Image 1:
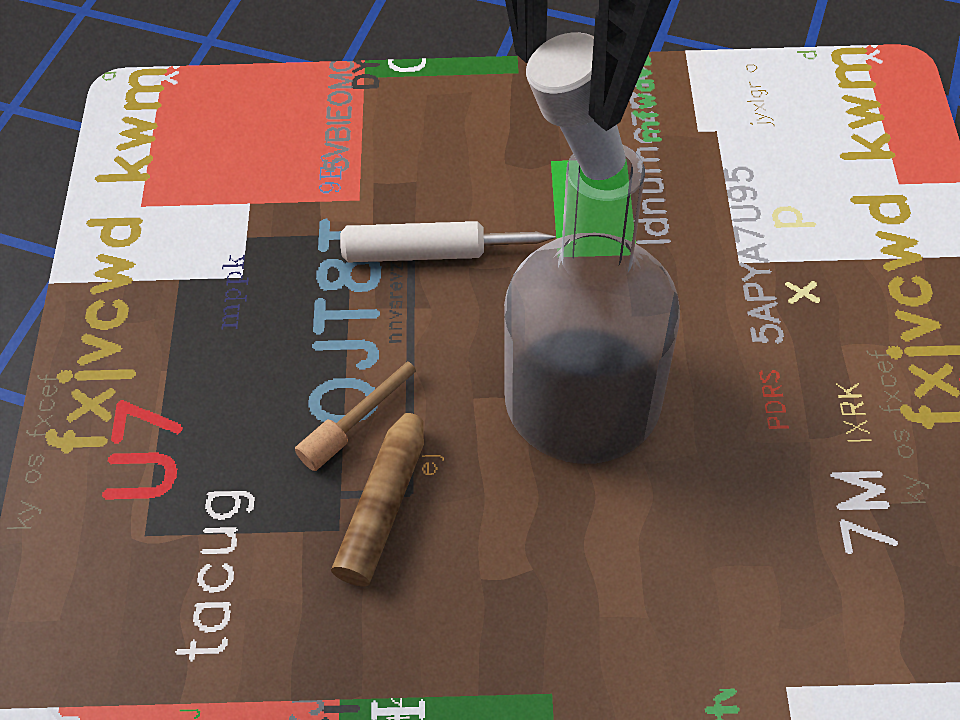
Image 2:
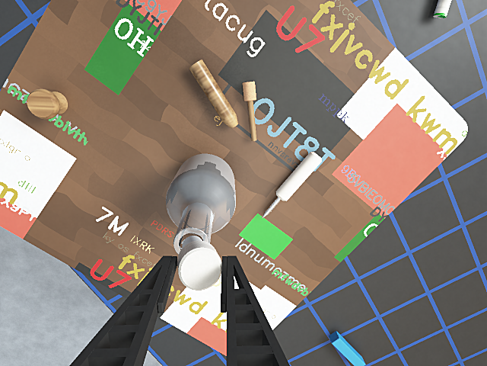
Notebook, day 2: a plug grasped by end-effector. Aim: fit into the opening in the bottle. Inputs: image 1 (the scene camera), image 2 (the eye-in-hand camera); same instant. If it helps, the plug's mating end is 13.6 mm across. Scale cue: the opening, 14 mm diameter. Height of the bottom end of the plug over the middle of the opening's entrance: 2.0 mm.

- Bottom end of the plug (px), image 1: (603, 162)
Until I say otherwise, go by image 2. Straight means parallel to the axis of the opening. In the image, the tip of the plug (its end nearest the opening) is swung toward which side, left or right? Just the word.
left
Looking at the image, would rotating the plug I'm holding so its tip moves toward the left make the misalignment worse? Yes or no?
Yes
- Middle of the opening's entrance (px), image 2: (191, 244)
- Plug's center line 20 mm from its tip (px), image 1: (583, 109)
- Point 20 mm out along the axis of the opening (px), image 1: (611, 114)
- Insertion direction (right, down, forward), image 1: [0.02, 0.54, 0.84]
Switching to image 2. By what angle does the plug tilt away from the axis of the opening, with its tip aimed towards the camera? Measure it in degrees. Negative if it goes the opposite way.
-16
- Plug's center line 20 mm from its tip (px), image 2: (196, 257)
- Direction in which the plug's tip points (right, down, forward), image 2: [-0.26, -0.07, 0.96]
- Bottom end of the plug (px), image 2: (192, 246)
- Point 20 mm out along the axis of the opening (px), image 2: (186, 264)
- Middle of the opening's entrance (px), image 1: (605, 169)
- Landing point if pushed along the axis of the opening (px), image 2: (193, 244)
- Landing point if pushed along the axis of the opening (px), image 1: (602, 167)
